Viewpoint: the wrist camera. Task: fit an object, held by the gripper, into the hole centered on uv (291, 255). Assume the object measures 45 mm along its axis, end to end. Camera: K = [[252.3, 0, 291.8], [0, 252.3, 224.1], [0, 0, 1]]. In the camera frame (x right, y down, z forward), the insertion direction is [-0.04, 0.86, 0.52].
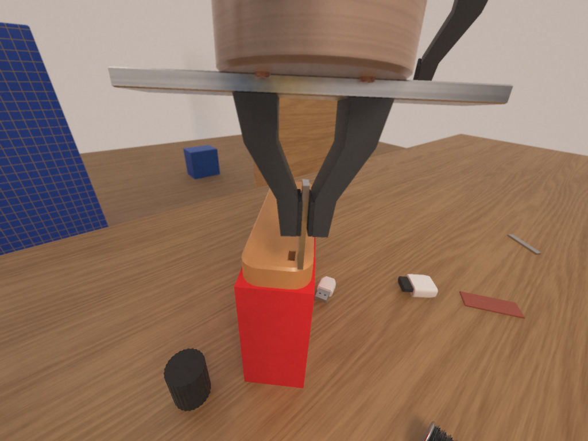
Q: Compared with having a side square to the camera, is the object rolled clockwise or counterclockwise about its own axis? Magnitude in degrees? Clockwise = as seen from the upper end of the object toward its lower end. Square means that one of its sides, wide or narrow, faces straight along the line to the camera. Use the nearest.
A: Can't tell exactly from this view: probably between 11° clockwise and 18° counterclockwise. I'd look again from closer, or from another side.
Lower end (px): [300, 264]
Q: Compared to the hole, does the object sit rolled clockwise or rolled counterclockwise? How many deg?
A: Unclear from this view: probably between 13° clockwise and 15° counterclockwise. A closer look or another angle would help.
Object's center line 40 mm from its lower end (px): [305, 194]
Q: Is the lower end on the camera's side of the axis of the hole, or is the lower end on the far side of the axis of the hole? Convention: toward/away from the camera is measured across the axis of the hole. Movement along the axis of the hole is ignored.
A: Camera's side
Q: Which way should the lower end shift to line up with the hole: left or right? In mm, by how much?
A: Left, 4.7 mm
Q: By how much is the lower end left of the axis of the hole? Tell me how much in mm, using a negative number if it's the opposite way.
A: -4.7
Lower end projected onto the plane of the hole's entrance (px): [300, 264]
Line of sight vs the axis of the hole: 52°
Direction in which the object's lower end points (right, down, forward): [-0.04, 0.86, 0.52]
